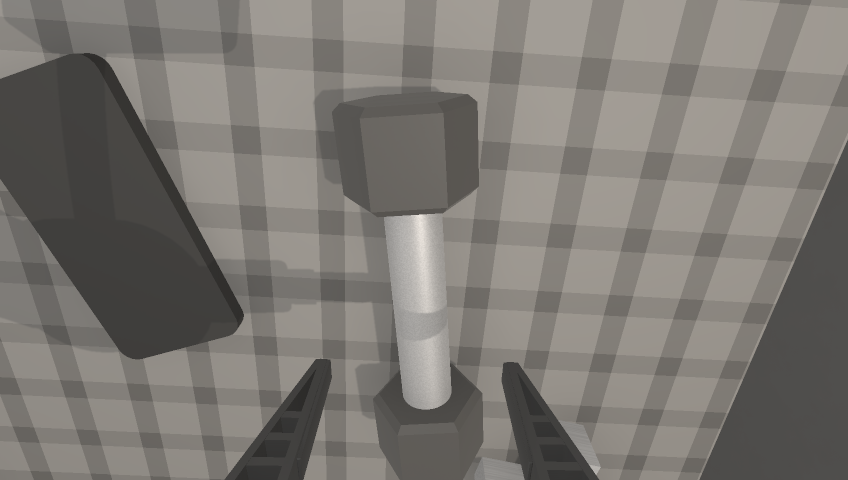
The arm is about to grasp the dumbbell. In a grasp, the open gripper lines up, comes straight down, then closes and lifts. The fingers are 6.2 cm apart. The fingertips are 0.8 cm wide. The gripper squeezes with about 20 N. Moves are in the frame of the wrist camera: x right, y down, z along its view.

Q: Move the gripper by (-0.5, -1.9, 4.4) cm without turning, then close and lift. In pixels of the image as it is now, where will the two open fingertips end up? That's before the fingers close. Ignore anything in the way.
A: (339, 299) and (473, 302)

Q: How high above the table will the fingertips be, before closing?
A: 1.8 cm

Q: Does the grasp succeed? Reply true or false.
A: true
